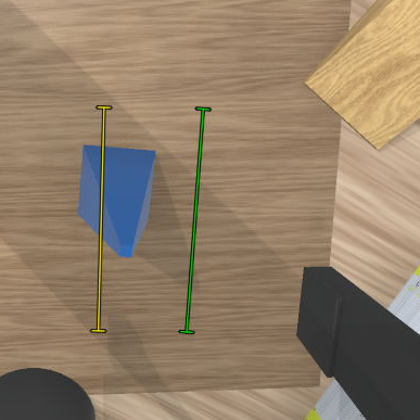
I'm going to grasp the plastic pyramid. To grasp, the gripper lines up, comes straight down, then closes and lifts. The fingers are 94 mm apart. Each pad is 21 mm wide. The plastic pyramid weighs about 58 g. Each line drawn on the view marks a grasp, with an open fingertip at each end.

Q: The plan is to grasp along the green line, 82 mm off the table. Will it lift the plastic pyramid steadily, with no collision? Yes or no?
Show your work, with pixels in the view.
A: Open fingertips: (186, 332) and (203, 109)
Way in: clear.
Between the pads: nothing. They close 12 mm to the side of it.
Answer: No
